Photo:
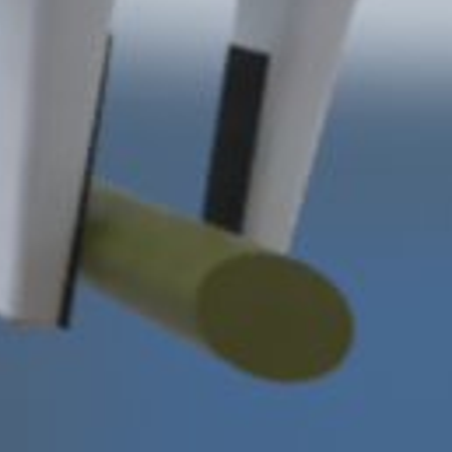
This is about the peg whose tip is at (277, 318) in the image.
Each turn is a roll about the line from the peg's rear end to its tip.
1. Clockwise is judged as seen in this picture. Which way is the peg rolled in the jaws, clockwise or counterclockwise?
Clockwise
